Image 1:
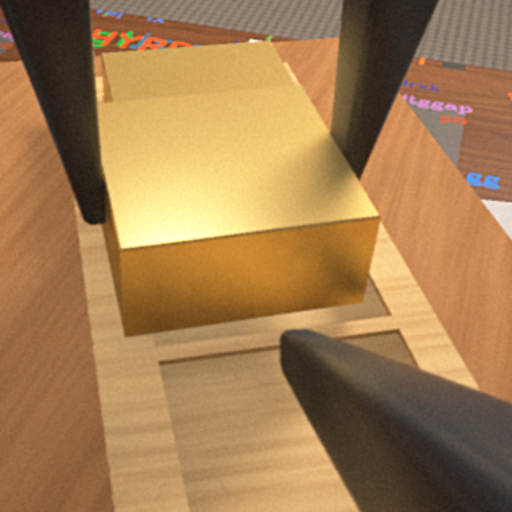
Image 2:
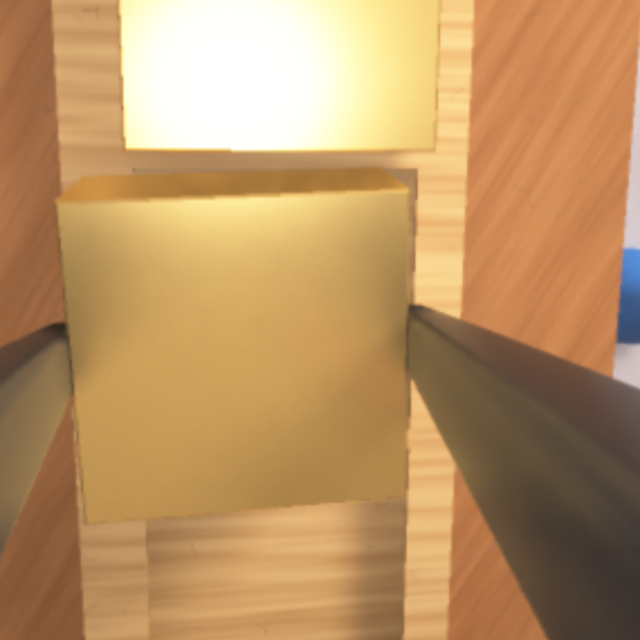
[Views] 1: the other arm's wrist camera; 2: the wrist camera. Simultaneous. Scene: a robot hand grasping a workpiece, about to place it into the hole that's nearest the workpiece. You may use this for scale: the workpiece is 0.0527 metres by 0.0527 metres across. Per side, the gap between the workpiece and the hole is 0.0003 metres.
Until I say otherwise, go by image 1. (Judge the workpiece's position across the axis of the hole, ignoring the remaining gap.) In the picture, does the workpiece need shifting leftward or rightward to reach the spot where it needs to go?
It needs shifting rightward.
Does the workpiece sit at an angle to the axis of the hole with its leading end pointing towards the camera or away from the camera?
away
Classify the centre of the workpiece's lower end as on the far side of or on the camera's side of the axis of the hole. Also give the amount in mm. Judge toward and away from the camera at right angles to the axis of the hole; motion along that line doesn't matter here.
1.4 mm to the camera's side
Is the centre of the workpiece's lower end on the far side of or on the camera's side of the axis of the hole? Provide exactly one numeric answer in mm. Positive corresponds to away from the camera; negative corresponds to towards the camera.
-1.4
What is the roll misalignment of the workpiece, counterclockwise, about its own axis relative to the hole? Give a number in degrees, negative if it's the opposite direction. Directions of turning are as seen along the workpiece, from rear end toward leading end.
2
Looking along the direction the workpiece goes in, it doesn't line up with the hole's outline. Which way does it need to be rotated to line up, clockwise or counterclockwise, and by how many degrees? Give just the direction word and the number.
clockwise 2
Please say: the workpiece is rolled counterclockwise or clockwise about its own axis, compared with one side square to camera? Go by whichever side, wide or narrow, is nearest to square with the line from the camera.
counterclockwise
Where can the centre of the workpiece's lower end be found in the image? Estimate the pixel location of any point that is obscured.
[218, 242]
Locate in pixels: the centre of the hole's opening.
[248, 254]
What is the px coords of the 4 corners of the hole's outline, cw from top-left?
[124, 202], [321, 182], [392, 315], [155, 347]
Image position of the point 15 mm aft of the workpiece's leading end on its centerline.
[220, 192]
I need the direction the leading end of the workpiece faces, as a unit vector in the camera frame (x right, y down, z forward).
[-0.03, 0.74, 0.67]
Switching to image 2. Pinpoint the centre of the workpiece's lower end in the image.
[241, 311]
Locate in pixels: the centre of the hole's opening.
[279, 306]
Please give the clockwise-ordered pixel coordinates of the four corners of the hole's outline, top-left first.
[132, 168], [418, 168], [410, 429], [142, 441]
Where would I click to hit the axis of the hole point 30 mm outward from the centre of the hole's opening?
[289, 357]
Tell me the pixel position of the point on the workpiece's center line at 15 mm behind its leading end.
[242, 339]
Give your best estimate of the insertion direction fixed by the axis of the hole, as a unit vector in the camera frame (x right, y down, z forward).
[-0.13, -0.19, 0.97]
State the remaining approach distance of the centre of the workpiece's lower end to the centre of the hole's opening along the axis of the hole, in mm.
4.5 mm
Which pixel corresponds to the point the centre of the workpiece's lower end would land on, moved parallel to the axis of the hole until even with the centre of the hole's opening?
[240, 304]
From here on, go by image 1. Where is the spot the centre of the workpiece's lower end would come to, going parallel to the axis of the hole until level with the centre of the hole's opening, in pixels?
[218, 256]
